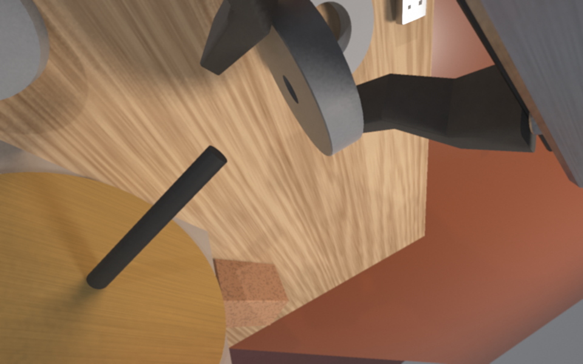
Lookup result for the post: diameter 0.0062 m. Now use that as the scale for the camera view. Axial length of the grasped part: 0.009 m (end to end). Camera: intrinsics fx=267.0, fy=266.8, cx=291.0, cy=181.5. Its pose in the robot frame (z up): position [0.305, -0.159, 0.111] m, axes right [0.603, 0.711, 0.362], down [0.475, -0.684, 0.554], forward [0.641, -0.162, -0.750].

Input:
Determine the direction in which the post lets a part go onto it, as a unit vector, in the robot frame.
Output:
[0.00, -1.00, 0.00]
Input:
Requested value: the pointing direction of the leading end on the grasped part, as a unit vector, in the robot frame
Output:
[-0.28, -0.96, -0.03]
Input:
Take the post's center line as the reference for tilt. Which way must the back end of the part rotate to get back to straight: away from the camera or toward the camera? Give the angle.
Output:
Toward the camera, 5.5°
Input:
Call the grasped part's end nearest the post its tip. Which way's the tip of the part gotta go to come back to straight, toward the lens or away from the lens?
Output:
Away
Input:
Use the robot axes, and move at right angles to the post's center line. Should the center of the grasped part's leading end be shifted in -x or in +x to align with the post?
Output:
-x
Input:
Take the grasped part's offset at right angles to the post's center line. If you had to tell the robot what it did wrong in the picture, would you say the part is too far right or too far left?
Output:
I'd say it's too far right.
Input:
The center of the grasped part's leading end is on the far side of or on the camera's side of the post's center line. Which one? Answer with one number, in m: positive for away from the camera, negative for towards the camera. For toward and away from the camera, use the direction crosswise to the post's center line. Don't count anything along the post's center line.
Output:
0.004
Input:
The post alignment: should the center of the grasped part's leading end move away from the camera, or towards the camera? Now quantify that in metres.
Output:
Towards, 0.004 m
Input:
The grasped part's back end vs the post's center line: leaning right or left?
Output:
Right
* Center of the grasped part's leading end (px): (290, 89)
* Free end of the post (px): (218, 153)
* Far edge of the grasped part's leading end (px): (282, 95)
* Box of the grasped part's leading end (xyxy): [249, 5, 331, 156]
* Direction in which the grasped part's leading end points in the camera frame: [-0.86, 0.51, 0.00]
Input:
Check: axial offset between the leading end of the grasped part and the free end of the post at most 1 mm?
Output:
No
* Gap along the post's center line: 0.025 m
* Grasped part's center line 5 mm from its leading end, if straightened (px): (304, 75)
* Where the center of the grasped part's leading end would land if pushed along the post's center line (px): (226, 156)
